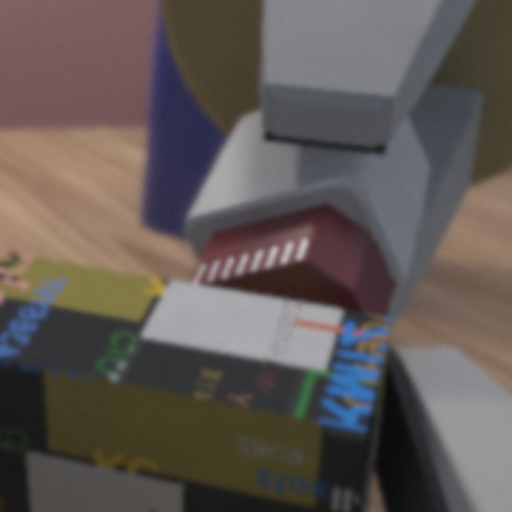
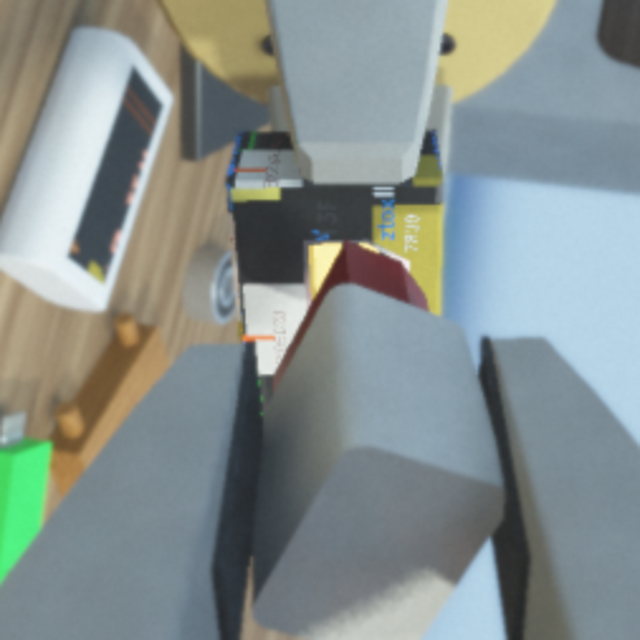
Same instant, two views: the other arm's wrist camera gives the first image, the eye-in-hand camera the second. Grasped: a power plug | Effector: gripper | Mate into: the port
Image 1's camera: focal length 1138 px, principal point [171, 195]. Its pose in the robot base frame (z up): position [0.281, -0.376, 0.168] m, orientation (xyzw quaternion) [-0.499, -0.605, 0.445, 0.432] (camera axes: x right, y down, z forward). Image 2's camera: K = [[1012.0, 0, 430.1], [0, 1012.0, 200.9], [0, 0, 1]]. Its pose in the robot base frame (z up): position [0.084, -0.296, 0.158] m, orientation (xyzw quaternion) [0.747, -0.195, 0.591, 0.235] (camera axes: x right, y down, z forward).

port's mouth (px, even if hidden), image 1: [185, 372]
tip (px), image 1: [268, 320]
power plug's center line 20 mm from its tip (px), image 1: [306, 216]
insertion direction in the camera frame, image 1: [-0.29, 0.47, -0.83]
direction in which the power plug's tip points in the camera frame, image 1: [-0.29, 0.52, -0.80]
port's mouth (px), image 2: [358, 311]
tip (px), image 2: [354, 324]
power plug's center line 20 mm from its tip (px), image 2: [366, 434]
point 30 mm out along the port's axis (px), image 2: [357, 470]
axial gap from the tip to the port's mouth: 11 mm
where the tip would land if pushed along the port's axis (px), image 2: [354, 274]
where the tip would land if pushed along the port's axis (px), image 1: [242, 386]

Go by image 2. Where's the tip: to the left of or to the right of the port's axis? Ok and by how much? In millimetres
0 mm

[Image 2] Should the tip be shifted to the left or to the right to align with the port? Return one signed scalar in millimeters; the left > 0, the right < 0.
0

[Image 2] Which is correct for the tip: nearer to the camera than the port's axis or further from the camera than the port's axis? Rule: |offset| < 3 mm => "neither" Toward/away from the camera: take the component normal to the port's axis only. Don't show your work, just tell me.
nearer

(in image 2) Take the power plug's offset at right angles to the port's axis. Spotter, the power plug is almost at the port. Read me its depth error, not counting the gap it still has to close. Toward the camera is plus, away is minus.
+6 mm

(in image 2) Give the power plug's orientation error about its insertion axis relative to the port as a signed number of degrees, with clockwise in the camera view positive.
26°

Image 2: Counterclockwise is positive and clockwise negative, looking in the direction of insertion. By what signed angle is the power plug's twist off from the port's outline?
-26°
